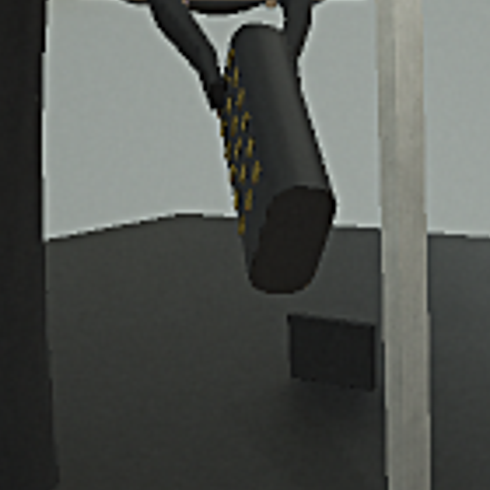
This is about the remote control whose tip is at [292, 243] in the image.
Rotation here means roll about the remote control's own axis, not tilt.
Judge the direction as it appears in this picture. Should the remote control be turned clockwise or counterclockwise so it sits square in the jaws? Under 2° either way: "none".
counterclockwise
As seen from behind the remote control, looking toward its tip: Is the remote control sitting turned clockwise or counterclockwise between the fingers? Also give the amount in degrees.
counterclockwise, 11°
